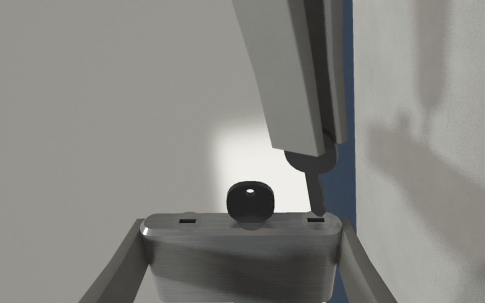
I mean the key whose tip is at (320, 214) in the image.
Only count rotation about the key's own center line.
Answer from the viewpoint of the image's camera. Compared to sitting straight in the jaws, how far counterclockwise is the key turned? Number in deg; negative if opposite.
24
